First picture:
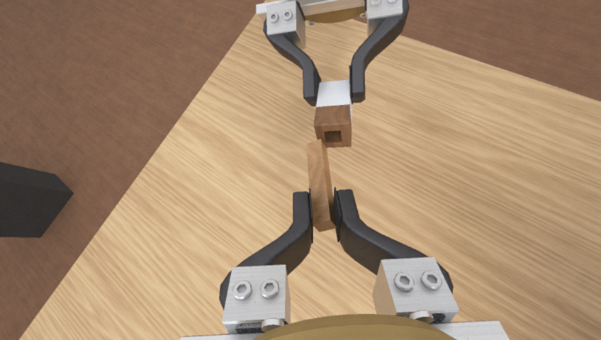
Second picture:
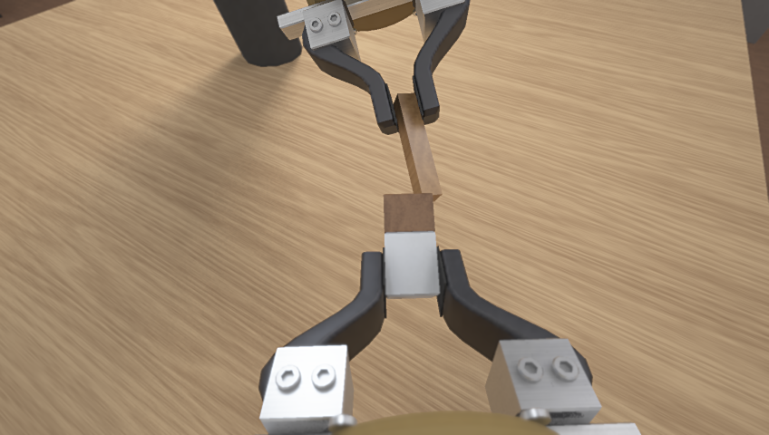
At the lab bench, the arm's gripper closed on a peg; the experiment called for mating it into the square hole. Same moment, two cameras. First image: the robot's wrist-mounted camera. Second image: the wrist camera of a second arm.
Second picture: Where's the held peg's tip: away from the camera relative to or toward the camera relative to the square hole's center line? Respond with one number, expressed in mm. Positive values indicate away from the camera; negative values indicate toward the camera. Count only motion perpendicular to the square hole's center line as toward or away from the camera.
5.4
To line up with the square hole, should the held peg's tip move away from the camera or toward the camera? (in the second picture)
Toward
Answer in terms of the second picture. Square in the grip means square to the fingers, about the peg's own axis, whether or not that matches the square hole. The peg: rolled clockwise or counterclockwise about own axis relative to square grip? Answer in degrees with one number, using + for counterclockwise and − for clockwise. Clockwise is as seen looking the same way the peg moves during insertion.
24
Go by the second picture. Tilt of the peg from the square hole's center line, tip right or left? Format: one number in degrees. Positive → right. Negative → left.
10
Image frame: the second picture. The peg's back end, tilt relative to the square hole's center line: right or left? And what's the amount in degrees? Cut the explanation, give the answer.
Left, 10 degrees
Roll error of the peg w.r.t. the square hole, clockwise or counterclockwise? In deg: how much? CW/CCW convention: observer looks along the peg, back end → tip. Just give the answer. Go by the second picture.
Counterclockwise, 14 degrees
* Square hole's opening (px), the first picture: [333, 136]
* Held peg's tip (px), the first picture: [316, 146]
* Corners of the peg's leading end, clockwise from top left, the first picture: [306, 144], [320, 138], [326, 148], [312, 153]
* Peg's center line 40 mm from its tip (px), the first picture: [323, 211]
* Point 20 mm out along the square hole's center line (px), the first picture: [330, 167]
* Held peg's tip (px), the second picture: [428, 199]
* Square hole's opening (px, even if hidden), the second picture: [406, 201]
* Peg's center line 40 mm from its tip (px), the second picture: [407, 113]
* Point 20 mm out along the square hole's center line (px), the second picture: [404, 154]
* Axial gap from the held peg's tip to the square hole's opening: 2.1 mm
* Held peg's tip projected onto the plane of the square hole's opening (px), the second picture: [429, 204]
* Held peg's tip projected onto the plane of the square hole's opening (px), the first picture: [317, 143]
